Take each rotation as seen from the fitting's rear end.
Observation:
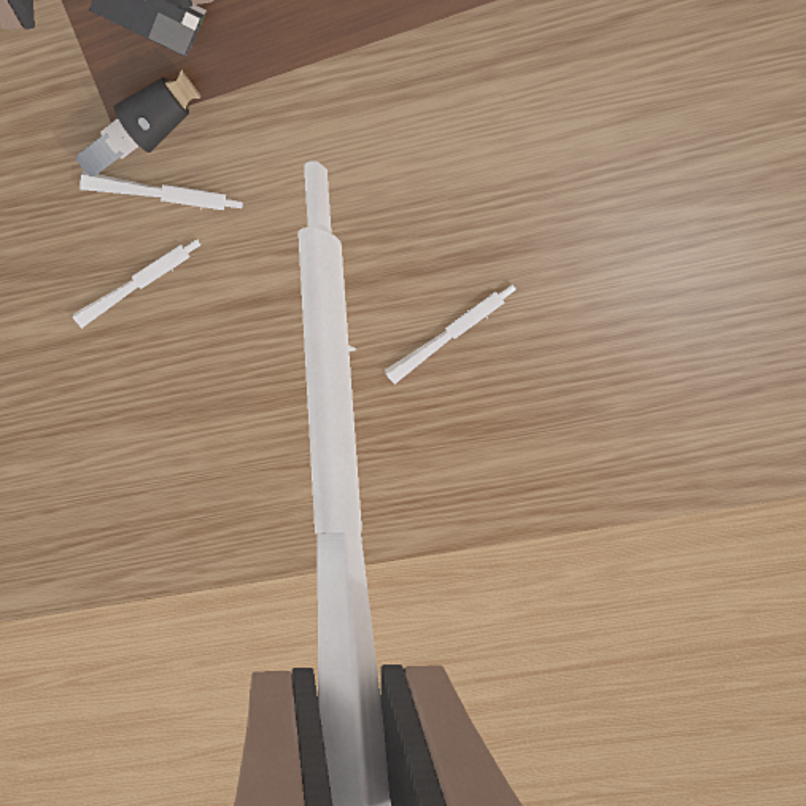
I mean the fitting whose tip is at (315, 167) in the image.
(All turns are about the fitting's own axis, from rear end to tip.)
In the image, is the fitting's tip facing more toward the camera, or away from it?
away
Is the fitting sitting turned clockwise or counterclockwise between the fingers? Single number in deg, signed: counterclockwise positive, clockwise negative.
31
